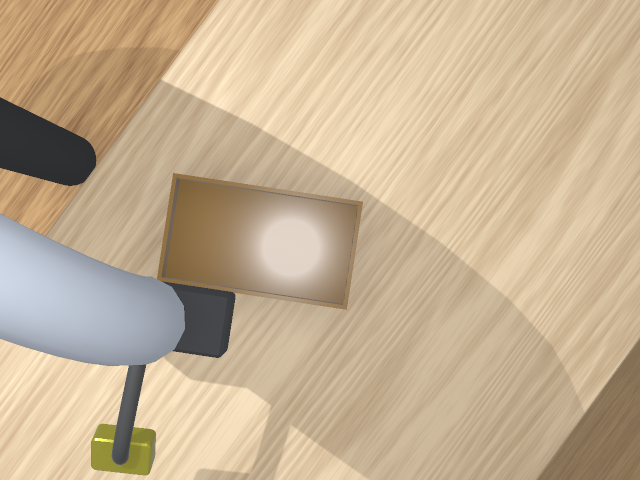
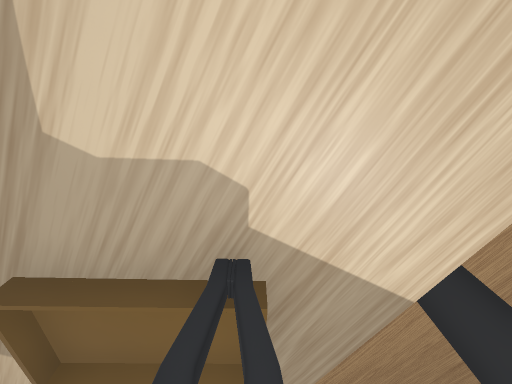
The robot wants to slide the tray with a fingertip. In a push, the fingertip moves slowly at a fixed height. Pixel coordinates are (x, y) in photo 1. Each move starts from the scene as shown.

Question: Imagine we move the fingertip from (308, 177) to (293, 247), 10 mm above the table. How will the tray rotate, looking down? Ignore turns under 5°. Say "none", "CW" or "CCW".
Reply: CW

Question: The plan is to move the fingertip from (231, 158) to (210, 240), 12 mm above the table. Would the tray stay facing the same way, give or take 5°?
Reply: No

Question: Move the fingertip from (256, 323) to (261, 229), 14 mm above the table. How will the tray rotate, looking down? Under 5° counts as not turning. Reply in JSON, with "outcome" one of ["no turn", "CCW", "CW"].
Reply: {"outcome": "no turn"}

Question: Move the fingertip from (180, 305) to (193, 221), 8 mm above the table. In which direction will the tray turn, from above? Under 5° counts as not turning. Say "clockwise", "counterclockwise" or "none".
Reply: clockwise

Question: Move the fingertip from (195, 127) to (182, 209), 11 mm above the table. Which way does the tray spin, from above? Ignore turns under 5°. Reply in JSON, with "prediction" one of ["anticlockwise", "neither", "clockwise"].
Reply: {"prediction": "anticlockwise"}

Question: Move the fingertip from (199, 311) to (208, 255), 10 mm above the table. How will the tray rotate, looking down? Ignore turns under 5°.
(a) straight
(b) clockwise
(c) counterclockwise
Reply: b

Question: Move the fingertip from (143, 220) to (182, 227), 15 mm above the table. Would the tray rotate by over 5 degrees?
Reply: No

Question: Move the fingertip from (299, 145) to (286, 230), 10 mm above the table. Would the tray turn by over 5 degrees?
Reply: Yes.

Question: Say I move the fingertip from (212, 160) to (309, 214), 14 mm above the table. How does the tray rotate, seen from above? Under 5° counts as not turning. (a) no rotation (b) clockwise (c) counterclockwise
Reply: b
